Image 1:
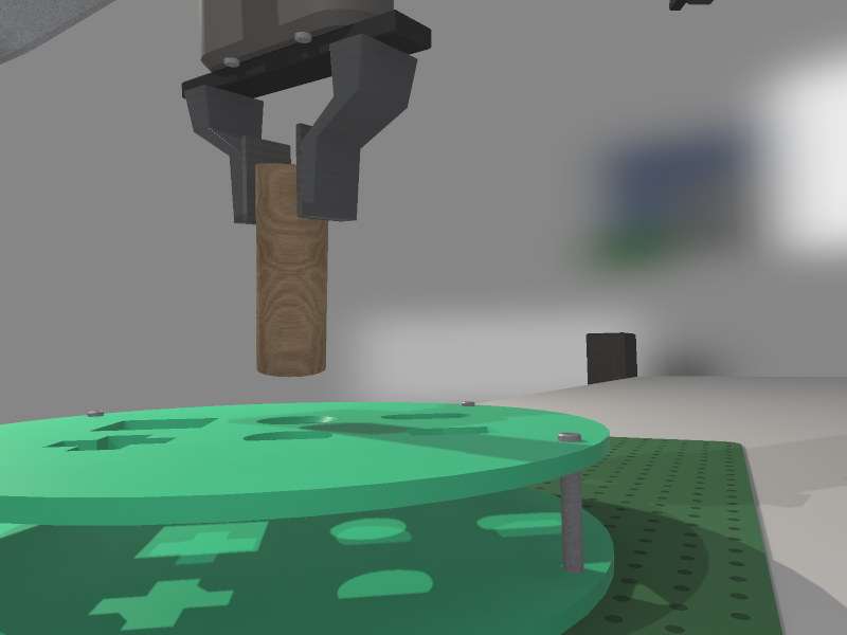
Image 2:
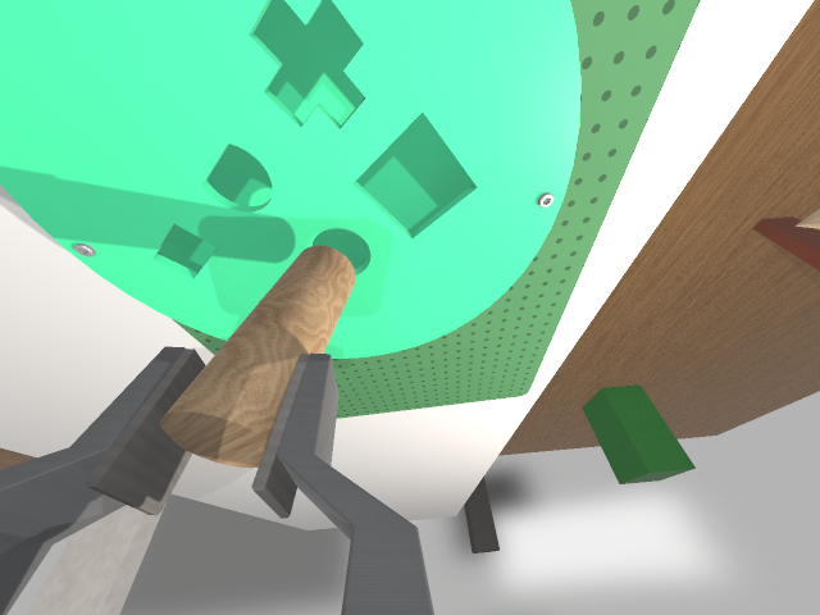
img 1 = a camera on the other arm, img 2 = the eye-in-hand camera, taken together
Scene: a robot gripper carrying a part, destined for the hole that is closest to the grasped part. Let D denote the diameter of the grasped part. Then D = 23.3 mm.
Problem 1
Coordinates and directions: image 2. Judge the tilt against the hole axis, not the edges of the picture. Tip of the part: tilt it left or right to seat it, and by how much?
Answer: Left by 12.3°

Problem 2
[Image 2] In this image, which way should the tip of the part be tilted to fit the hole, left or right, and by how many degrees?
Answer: Left, 12.3 degrees

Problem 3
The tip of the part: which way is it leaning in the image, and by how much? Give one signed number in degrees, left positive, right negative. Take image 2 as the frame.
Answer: -12.3°

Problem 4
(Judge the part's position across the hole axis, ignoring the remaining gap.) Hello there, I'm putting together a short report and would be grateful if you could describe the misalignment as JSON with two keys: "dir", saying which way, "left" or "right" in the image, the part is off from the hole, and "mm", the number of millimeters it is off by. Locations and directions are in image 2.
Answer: {"dir": "left", "mm": 3.9}

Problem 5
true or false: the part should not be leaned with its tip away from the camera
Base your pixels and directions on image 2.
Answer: true

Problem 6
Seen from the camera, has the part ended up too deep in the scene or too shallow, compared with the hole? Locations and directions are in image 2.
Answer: Too shallow

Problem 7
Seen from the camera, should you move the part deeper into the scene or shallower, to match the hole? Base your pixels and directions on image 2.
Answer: Deeper

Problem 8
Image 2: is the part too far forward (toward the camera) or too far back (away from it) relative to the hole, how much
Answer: too far forward, 4.3 mm
